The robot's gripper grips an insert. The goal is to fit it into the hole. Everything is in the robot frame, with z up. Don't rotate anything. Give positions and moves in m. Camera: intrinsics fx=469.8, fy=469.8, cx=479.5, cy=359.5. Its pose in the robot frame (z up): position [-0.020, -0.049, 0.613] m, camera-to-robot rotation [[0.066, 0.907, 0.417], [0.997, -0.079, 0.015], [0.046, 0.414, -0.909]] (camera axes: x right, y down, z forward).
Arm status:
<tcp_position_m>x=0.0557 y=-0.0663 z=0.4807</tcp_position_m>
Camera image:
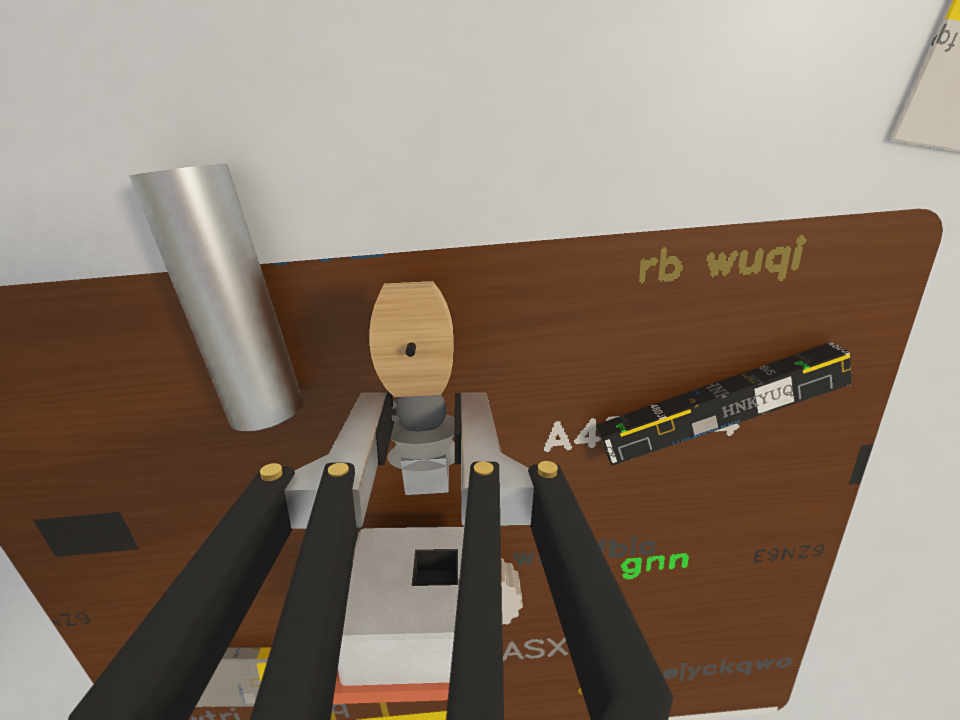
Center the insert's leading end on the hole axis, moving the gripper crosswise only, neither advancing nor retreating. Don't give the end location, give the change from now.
x=0.0002 y=0.0020 z=-0.0001
